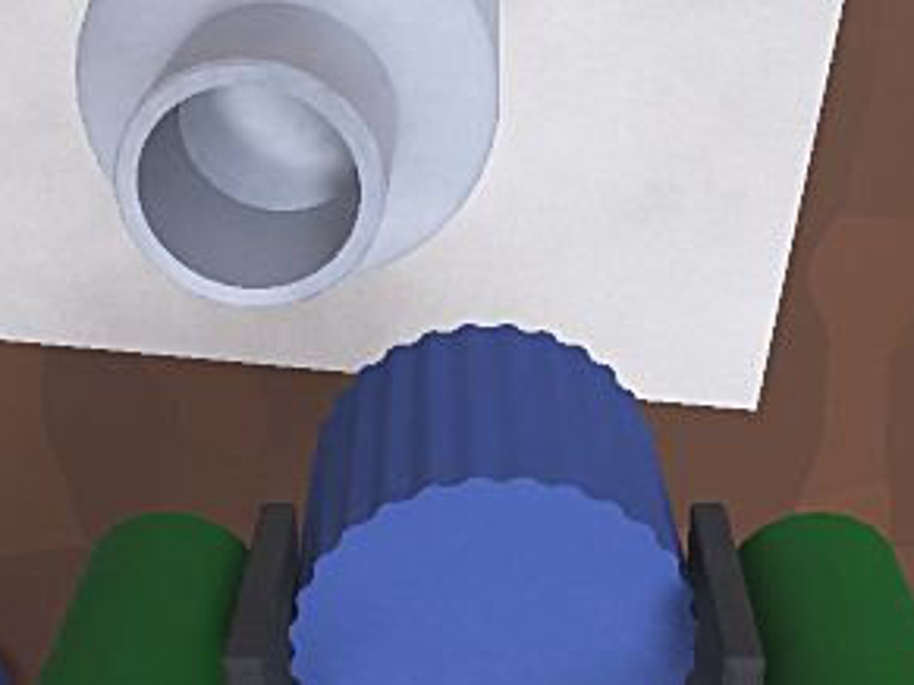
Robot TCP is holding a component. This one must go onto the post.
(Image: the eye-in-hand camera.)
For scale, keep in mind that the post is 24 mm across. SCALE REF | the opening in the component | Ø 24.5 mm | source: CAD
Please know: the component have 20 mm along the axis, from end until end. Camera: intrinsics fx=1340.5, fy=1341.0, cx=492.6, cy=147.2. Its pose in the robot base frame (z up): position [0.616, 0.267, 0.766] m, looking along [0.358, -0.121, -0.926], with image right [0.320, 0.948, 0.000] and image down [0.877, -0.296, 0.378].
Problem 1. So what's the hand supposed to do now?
Tilt the component's back end 2° to the left, pivoting on its leading end. Move the component 23.8 mm to the left and 14.0 mm toward the viewer. Then guide it straight on.
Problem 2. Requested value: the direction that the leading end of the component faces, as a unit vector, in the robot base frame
[-0.01, -0.04, -1.00]
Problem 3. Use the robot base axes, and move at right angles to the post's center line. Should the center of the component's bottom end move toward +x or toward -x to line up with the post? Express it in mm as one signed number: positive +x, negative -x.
-23.9
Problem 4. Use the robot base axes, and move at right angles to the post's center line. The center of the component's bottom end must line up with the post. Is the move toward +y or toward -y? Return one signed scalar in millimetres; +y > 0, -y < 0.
-13.8
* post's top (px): [248, 189]
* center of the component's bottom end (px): [484, 473]
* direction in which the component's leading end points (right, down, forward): [-0.04, -0.38, 0.93]
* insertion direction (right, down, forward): [0.00, -0.38, 0.93]
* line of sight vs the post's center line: 26°
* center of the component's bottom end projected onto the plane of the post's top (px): [485, 369]
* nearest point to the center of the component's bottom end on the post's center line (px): [213, 274]
